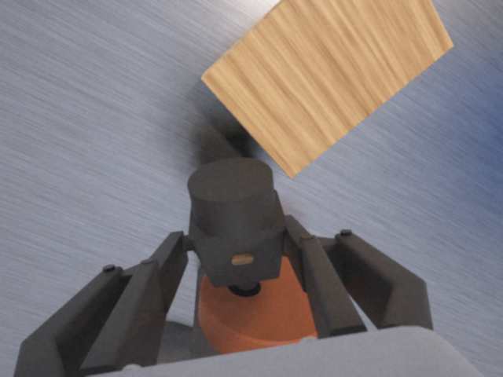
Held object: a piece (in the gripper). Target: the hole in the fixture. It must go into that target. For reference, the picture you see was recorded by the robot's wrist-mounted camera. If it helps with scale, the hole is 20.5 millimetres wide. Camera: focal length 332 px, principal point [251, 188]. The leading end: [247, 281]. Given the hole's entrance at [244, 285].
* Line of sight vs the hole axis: 51 degrees

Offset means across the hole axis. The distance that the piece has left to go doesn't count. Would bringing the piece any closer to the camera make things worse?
Yes

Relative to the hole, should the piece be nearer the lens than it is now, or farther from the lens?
Farther
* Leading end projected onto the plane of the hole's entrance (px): [245, 295]

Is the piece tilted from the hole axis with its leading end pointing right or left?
Right
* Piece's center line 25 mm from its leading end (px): [241, 250]
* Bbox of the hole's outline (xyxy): [228, 274, 260, 296]

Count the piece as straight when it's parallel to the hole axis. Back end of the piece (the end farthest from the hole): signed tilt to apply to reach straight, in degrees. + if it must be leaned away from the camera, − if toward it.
10°
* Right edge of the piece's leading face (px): [257, 281]
